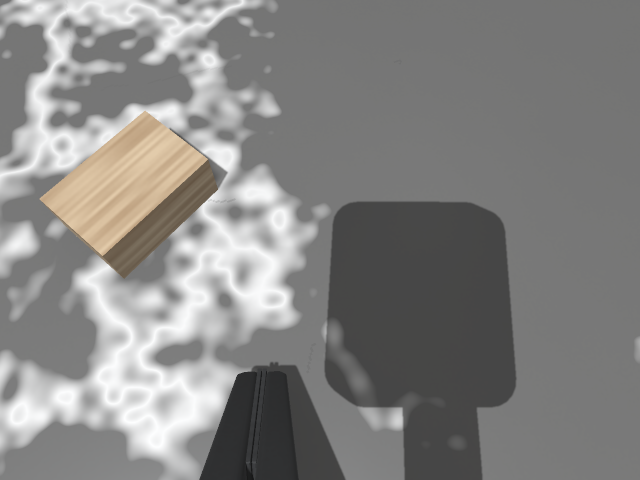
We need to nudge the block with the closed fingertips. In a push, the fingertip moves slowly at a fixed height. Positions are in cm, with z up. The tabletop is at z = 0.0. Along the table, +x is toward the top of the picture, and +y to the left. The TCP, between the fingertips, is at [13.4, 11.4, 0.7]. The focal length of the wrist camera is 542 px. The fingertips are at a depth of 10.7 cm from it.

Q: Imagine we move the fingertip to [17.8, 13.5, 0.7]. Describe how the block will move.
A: It slides, and turns counterclockwise by about 20° (seen from above).

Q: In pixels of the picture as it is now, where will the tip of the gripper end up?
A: [181, 187]
